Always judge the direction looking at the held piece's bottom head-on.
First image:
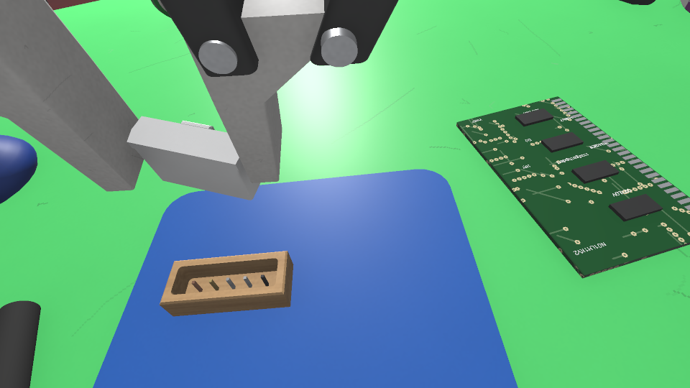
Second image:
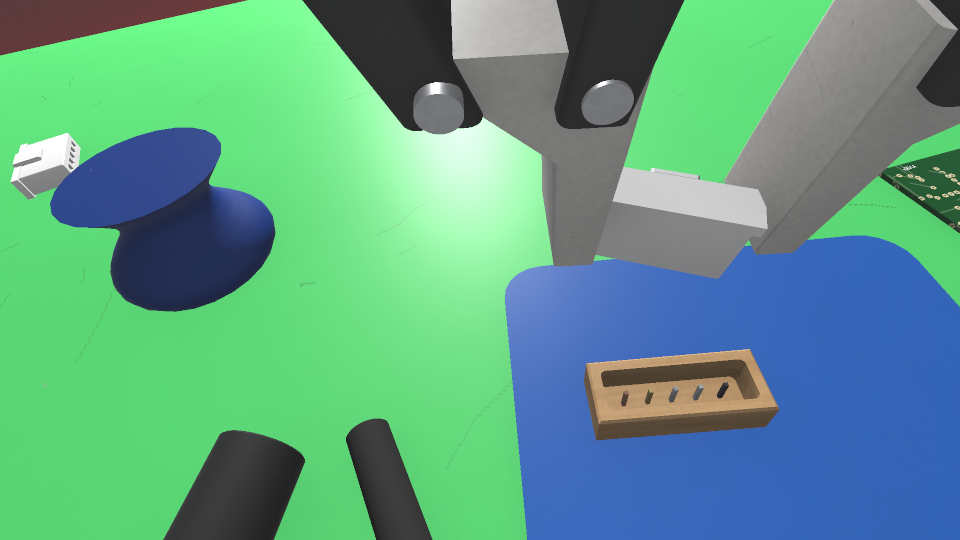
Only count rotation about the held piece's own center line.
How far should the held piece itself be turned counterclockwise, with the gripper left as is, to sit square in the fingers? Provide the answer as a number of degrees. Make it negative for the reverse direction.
-17.8
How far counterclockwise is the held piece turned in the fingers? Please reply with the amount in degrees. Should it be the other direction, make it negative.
17.8
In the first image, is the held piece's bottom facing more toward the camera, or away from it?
away
